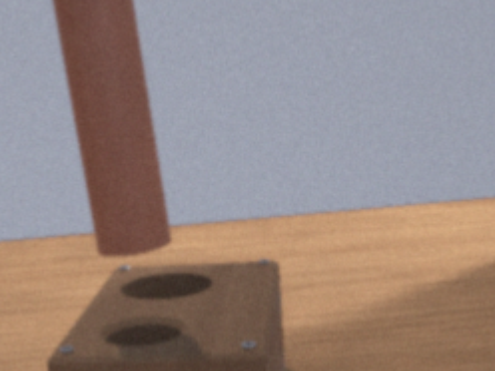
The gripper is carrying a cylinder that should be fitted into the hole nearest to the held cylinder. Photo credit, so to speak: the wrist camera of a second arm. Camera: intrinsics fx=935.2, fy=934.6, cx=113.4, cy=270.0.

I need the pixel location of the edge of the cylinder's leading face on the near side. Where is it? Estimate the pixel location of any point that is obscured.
(135, 254)
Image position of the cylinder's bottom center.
(134, 245)
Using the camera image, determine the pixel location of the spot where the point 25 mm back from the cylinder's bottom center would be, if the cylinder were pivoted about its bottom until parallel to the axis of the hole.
(126, 164)
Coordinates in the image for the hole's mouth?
(143, 330)
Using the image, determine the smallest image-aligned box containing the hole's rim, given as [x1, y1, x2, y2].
[105, 318, 181, 343]
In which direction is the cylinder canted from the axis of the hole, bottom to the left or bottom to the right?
right
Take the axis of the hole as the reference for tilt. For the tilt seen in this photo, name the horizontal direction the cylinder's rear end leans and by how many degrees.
Left, 4.1°
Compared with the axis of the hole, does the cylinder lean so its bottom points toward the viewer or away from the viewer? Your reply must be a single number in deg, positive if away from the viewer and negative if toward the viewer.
0.2
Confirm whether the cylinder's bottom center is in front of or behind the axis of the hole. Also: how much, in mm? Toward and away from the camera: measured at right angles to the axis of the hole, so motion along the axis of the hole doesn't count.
0 mm
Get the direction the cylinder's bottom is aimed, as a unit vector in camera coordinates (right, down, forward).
[0.17, 0.95, 0.26]
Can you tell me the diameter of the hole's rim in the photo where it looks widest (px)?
76 px
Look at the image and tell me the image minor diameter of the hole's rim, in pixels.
24 px
